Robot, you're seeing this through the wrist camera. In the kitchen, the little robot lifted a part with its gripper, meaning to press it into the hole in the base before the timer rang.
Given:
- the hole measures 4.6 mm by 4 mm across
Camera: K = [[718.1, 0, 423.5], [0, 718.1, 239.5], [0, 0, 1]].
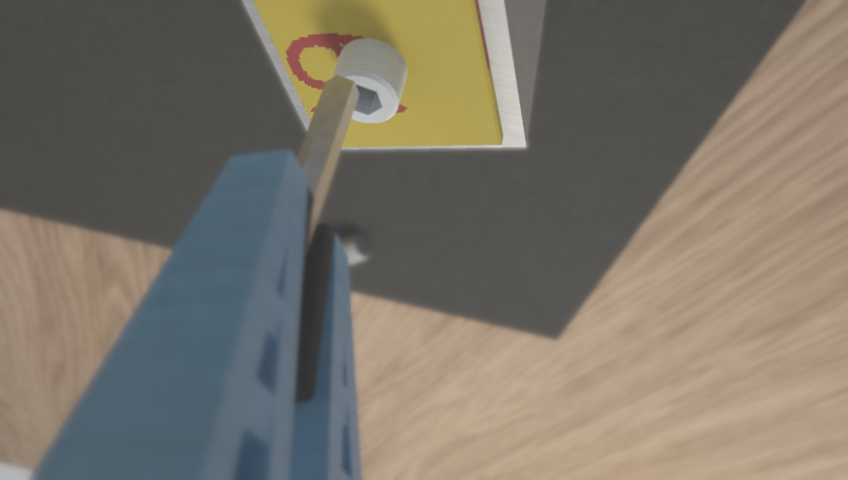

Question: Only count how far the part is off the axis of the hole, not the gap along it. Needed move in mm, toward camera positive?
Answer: -2.7 mm
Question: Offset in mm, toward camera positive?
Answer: 2.7 mm
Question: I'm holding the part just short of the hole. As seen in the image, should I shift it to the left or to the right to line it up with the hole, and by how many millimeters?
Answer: To the right, 2.4 mm
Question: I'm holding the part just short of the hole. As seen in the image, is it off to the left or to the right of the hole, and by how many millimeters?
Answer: To the left, 2.4 mm
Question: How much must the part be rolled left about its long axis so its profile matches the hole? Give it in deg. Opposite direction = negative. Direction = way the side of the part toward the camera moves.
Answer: 0
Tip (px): (342, 86)
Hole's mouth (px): (362, 100)
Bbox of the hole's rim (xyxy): [343, 85, 381, 114]
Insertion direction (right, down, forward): [0.18, -0.82, 0.55]
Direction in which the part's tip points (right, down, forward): [0.18, -0.81, 0.55]
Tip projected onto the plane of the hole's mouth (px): (346, 75)
